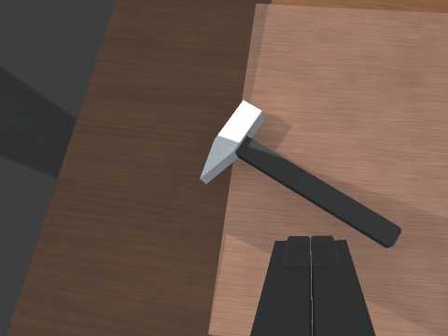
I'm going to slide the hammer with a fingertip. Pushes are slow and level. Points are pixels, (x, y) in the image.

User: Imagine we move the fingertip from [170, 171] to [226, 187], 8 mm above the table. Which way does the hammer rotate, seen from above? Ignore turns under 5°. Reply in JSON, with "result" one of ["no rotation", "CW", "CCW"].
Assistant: {"result": "CCW"}

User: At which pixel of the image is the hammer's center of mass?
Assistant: [243, 143]

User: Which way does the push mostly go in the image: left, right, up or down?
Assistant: right
